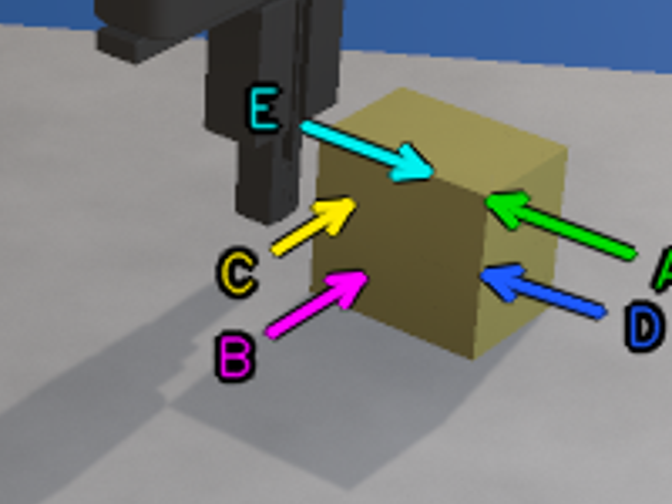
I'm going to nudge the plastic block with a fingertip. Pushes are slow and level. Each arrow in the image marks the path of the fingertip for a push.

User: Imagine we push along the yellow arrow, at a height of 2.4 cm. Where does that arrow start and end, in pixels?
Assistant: From (276, 249) to (347, 204)

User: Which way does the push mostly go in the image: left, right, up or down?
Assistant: right

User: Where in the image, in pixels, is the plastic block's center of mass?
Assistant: (436, 221)

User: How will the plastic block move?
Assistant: It slides, and turns clockwise by about 25° (seen from above).
